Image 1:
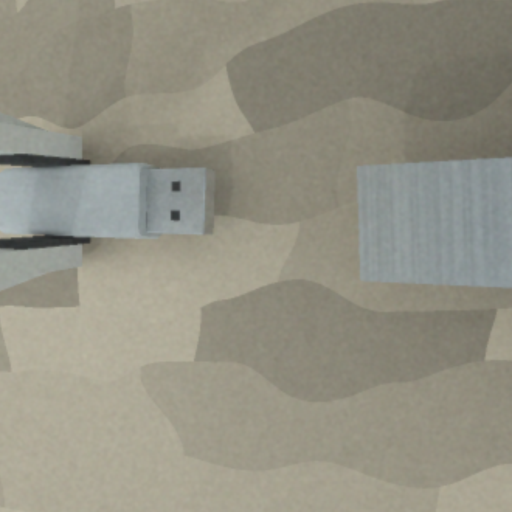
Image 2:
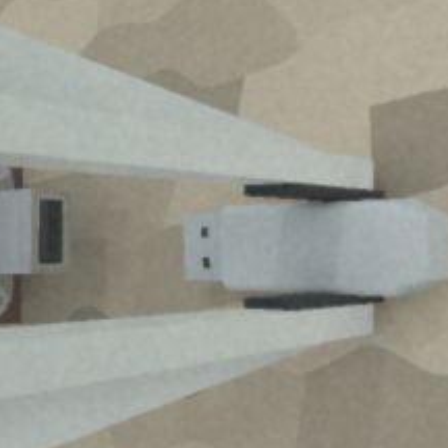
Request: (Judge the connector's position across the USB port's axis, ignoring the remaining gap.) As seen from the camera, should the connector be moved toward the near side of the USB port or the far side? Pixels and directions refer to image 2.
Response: near

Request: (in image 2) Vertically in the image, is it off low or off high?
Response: Low

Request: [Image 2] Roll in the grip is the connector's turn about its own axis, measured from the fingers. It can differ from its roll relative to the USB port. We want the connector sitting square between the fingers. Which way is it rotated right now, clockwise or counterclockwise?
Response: Right now it's rotated counterclockwise, by 3°.

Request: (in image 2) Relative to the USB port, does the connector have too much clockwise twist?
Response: No.

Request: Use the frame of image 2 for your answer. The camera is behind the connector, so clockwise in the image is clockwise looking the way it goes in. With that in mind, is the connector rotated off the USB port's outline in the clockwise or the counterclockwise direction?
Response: It's rotated off in the counterclockwise direction.
